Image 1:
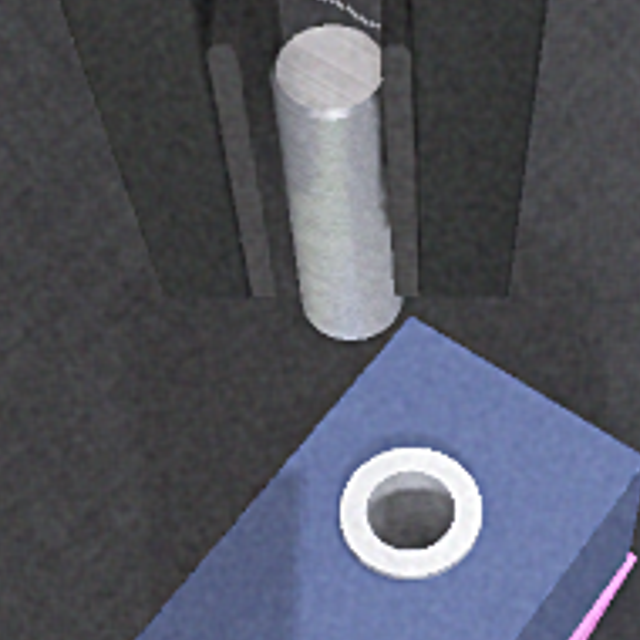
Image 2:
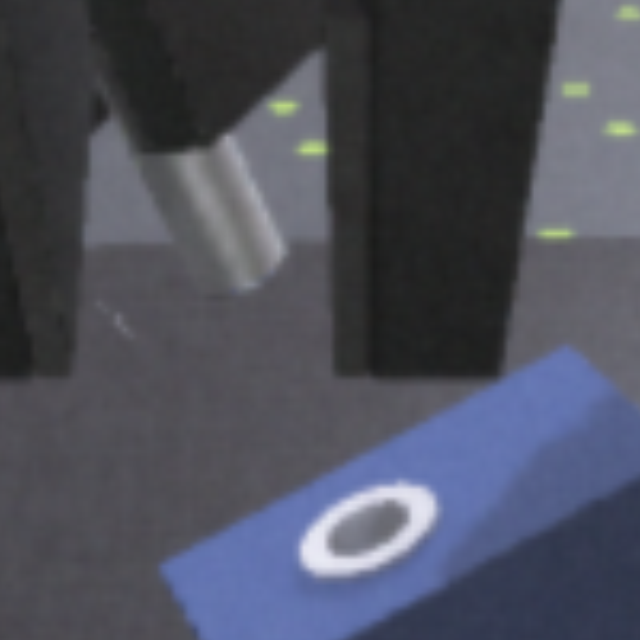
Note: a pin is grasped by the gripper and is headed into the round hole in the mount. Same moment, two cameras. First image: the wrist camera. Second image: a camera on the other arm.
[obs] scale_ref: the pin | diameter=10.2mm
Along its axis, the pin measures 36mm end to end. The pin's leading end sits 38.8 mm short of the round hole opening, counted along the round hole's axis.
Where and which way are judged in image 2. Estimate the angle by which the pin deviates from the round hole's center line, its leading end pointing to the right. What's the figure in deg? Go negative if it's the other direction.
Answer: 0
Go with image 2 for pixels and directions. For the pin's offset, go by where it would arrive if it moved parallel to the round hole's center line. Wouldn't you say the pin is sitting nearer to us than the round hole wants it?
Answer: Yes
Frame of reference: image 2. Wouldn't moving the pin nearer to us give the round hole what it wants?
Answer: No
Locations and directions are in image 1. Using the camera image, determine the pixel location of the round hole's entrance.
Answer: (410, 510)
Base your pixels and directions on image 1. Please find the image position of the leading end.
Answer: (352, 299)
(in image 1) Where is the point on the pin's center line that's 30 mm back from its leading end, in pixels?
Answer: (334, 111)
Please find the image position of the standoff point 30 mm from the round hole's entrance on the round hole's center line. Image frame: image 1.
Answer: (404, 384)
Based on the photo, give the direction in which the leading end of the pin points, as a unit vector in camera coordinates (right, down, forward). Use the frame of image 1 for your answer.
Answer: [0.00, 0.50, 0.87]
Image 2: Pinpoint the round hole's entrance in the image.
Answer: (367, 528)
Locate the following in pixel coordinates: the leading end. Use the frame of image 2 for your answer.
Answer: (242, 272)
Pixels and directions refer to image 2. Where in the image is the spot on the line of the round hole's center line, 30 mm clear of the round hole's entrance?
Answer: (265, 315)
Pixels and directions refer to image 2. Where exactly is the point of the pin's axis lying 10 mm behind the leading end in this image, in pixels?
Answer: (203, 192)
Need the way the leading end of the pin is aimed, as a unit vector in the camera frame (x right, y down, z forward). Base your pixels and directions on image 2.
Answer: [0.37, 0.79, 0.49]
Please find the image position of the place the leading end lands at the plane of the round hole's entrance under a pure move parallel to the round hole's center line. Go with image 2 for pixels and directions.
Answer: (378, 557)
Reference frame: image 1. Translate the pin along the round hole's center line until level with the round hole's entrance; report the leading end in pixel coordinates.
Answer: (369, 474)
